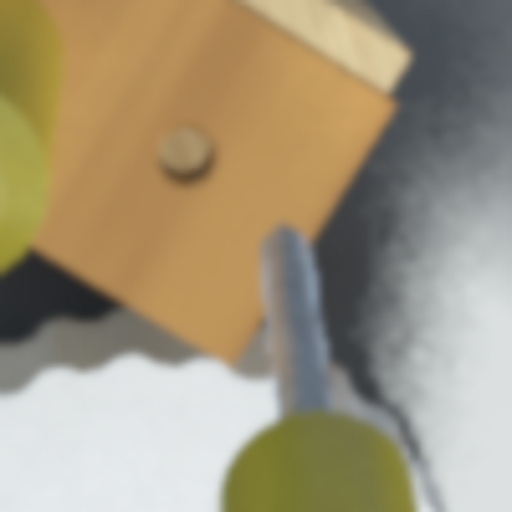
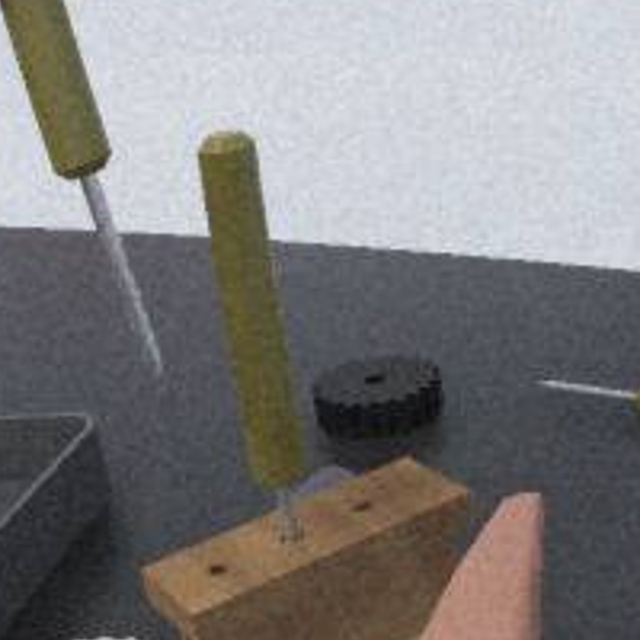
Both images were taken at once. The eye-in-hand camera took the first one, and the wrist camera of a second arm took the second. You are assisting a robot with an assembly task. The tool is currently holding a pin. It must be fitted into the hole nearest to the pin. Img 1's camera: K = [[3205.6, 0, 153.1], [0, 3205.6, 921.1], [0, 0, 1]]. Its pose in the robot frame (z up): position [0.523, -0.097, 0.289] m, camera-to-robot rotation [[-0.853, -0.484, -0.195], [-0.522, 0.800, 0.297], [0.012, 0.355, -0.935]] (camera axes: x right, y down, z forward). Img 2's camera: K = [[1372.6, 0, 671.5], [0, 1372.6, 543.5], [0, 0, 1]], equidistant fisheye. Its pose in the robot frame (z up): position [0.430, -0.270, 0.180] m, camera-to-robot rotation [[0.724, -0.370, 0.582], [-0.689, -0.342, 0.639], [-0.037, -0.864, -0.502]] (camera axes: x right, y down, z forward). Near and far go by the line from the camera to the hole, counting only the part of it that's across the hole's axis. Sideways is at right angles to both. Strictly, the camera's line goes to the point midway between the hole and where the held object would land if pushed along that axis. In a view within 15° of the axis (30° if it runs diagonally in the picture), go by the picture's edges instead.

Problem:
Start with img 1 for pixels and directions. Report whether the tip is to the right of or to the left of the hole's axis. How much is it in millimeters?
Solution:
5 mm right
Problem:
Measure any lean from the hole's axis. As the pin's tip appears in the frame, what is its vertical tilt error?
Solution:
Tip tilted up
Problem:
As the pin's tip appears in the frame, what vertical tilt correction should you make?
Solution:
Tip tilted down
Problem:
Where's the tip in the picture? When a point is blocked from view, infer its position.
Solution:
[281, 225]
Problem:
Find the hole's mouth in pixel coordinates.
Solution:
[185, 156]
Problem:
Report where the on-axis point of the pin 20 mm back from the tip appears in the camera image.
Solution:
[298, 359]
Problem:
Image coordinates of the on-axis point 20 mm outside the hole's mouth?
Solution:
[192, 199]
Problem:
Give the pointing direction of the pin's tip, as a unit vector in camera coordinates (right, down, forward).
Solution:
[-0.01, -0.53, 0.85]
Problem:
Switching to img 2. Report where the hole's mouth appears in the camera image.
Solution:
[218, 568]
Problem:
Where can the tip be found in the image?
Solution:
[164, 390]
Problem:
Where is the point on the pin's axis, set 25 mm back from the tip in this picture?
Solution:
[110, 241]
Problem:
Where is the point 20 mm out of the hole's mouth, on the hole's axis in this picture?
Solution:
[195, 463]
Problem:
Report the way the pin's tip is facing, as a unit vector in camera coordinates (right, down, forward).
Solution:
[0.23, 0.87, 0.44]
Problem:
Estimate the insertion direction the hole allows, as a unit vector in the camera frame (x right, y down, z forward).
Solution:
[0.04, 0.86, 0.50]
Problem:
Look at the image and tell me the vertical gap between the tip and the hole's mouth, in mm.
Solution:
35
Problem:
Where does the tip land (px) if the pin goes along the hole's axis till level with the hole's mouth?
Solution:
[207, 583]
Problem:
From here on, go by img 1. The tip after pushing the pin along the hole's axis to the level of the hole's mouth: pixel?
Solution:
[255, 146]
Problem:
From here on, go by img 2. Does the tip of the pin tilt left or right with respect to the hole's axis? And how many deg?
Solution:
9° right
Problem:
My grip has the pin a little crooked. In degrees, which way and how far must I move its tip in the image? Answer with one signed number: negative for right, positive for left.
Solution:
9°
